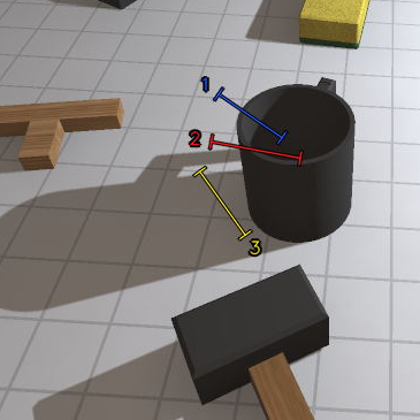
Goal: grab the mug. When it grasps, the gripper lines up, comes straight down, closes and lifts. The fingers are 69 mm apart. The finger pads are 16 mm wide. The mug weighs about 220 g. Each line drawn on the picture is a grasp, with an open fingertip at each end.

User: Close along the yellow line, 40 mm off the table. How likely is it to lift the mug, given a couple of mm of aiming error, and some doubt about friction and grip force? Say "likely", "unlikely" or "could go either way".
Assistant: unlikely
